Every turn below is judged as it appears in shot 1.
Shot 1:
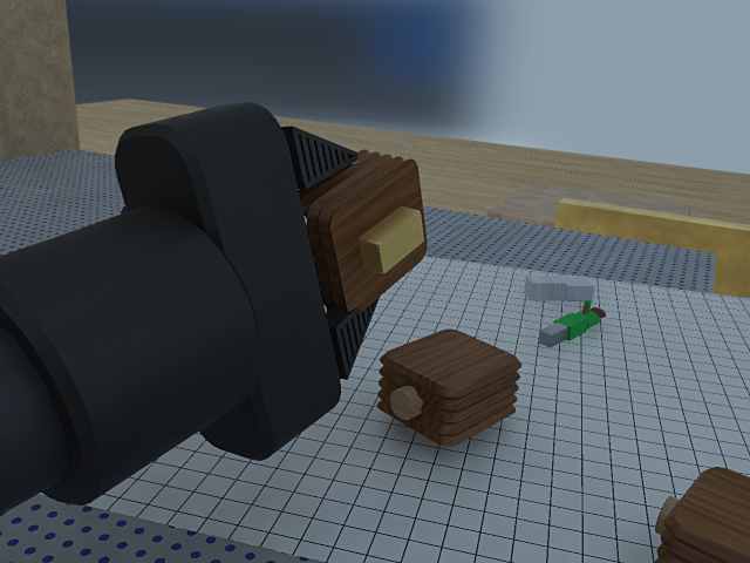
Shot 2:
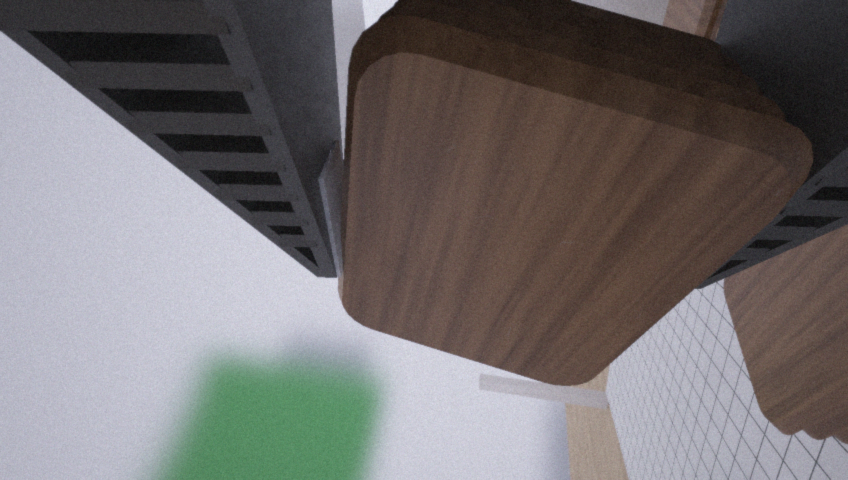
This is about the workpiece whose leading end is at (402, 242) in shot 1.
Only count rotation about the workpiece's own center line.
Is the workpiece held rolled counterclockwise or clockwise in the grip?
Counterclockwise
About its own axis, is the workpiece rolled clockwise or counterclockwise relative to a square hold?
Counterclockwise
